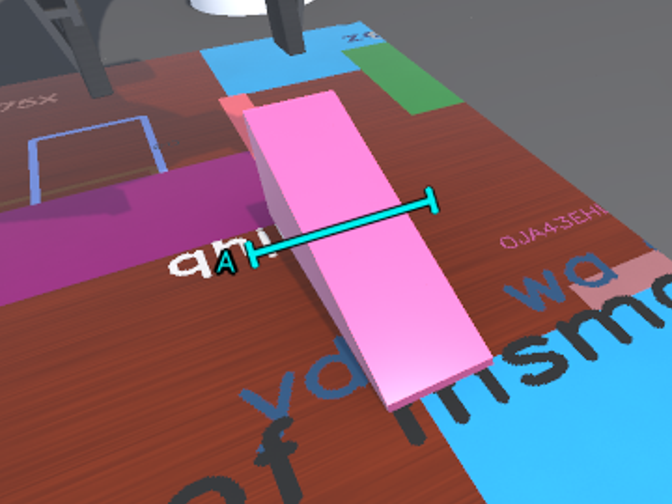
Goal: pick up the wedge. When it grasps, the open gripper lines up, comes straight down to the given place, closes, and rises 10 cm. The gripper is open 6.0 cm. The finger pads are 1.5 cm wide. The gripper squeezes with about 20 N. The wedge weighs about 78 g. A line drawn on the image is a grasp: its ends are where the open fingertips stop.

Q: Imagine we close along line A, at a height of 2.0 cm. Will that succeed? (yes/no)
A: yes
